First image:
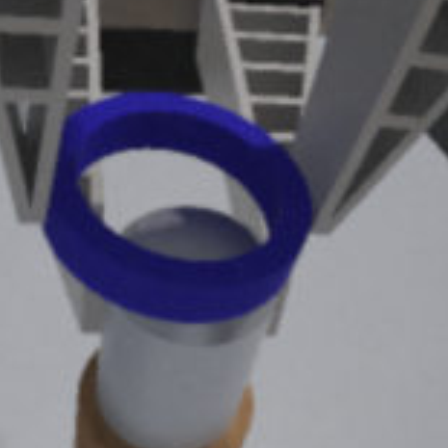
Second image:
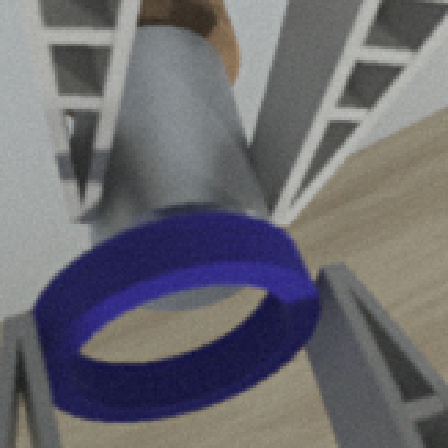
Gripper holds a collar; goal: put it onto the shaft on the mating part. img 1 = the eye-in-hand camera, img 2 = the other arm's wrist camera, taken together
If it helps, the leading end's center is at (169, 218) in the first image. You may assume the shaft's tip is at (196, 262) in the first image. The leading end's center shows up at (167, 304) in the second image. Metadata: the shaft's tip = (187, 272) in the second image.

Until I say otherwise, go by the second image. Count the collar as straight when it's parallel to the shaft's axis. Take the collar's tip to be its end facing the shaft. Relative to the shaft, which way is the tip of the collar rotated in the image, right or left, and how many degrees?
Left, 8 degrees

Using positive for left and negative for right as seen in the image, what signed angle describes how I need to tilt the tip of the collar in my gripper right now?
-8°

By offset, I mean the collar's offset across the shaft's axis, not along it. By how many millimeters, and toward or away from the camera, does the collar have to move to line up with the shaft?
3.2 mm away from the camera.
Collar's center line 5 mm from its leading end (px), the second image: (179, 340)
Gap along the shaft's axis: 5.8 mm
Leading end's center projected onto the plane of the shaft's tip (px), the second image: (160, 262)
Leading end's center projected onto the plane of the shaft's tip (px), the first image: (165, 248)

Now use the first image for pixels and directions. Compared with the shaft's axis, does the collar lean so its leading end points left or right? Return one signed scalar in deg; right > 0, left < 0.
-6

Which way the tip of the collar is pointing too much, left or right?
It points too much to the left.
